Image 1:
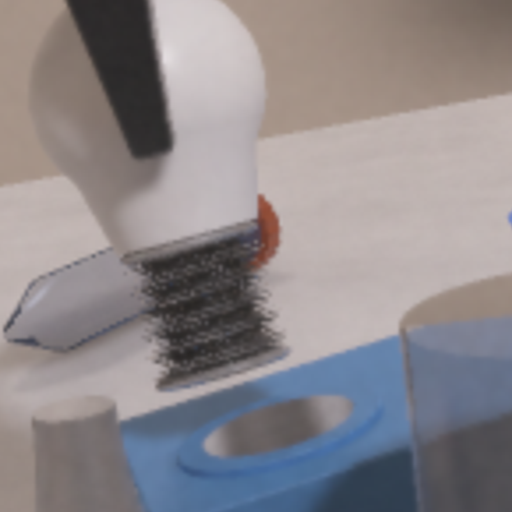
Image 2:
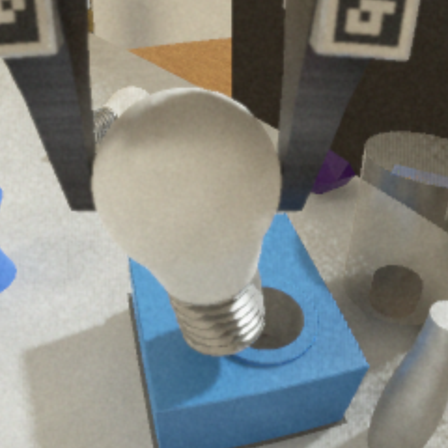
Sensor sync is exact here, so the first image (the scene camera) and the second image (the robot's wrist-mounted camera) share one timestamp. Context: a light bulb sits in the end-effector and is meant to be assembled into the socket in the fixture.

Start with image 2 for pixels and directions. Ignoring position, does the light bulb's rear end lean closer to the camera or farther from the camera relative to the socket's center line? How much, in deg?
closer, 4 degrees

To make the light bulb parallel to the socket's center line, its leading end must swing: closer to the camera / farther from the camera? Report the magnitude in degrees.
closer, 4 degrees

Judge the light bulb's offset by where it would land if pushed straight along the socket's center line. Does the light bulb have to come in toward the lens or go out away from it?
out

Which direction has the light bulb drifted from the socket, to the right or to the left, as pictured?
It has drifted to the left.

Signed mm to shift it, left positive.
-12.2 mm

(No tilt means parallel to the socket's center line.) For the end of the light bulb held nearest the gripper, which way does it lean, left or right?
left

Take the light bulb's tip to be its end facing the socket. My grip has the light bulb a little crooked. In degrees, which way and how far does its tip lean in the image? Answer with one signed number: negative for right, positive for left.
-11°
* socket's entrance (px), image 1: [279, 425]
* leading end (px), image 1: [225, 373]
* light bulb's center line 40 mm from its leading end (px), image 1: [167, 162]
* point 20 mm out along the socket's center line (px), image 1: [251, 320]
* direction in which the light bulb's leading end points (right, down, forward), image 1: [0.26, 0.97, 0.01]
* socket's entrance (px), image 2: [263, 316]
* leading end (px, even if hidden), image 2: [223, 322]
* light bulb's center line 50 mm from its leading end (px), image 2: [189, 193]
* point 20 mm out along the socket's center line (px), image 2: [271, 273]
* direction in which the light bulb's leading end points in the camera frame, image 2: [0.21, 0.76, 0.62]
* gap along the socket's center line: 7.7 mm
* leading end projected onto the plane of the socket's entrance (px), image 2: [222, 337]
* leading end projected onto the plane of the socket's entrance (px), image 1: [235, 412]

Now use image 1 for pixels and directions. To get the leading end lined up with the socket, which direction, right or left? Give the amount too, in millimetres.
right, 6.8 mm
